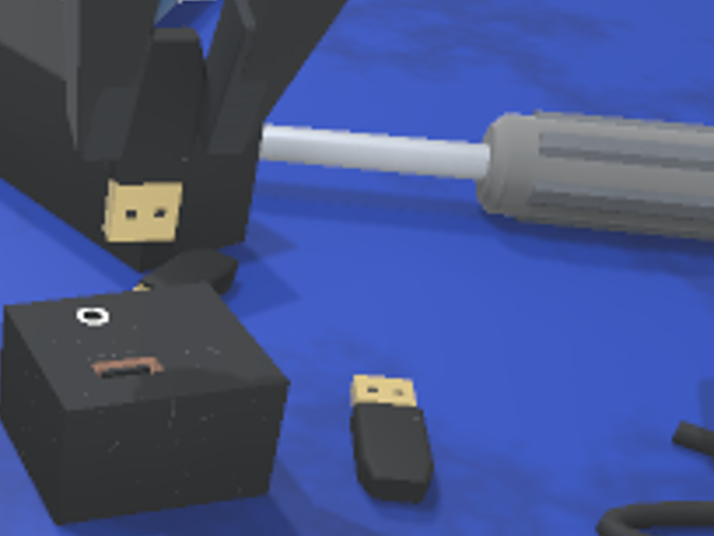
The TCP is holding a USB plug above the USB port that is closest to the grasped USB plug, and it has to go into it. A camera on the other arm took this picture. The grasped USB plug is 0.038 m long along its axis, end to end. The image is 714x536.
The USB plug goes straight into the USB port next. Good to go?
No. Turn the USB plug 5.9° counterclockwise, as seen from its tail end. Move the USB plug 1.0 mm right and 2.5 mm toward the camera. Then push it straight in.
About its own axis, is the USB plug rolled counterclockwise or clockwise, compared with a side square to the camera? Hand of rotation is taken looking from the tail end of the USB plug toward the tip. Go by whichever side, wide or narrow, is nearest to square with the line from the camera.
Counterclockwise
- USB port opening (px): (127, 367)
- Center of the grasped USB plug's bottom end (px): (138, 235)
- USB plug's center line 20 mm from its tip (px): (153, 133)
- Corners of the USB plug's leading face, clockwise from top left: (102, 230), (167, 227), (174, 240), (108, 243)
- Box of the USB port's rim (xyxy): [91, 356, 164, 378]
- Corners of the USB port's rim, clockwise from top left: (91, 364), (154, 356), (164, 370), (100, 378)
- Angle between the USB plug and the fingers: 19.5°
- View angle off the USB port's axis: 57.9°
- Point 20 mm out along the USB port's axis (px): (139, 274)
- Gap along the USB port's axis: 26.4 mm
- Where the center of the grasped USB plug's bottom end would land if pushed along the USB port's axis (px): (123, 360)
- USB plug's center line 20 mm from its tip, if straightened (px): (150, 131)
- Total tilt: 2.3°
